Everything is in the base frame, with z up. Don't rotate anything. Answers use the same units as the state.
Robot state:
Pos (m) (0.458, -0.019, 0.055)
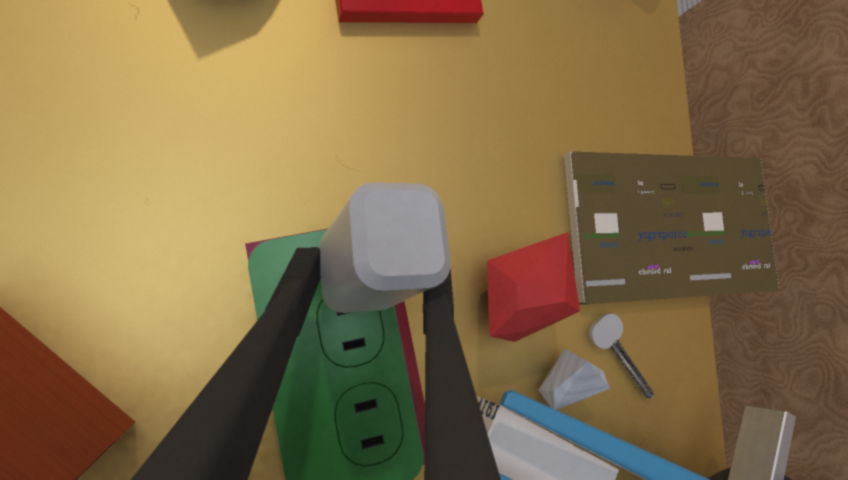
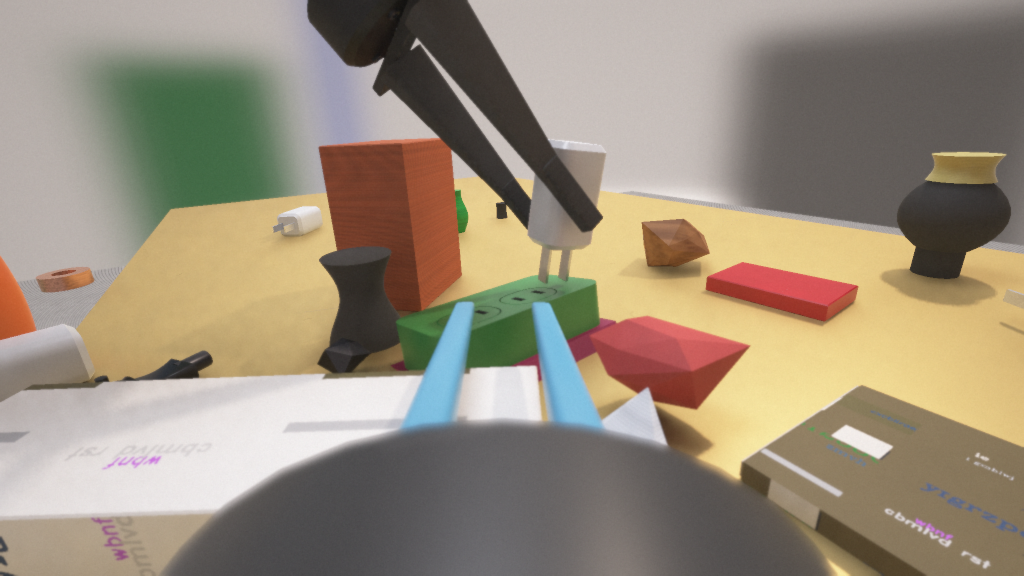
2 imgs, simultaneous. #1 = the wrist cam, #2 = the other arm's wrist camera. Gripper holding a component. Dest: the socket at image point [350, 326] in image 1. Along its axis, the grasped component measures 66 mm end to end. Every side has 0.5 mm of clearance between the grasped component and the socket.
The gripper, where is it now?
(0.458, -0.019, 0.055)

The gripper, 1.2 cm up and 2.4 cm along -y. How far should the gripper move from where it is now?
(0.000, -0.024, 0.012)
